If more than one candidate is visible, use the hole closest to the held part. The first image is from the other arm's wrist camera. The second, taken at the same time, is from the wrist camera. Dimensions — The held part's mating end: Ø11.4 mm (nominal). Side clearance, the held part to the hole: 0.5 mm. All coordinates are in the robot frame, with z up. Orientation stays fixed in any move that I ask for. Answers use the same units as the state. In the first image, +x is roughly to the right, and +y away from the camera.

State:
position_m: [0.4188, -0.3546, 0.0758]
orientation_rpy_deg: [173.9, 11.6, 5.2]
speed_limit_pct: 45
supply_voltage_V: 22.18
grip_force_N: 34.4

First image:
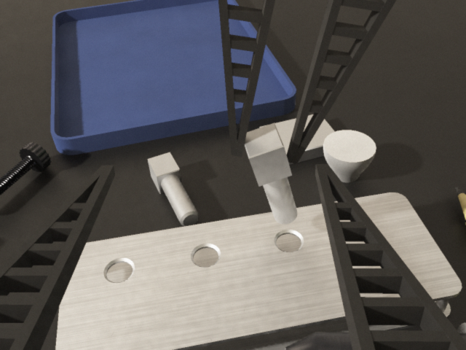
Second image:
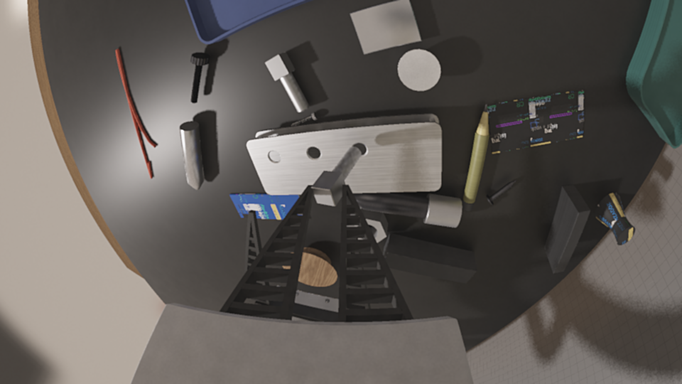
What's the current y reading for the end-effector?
-0.3546 m

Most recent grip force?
34.4 N

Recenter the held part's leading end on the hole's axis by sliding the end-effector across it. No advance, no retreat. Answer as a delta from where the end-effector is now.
[0.0018, -0.0049, 0.0000]
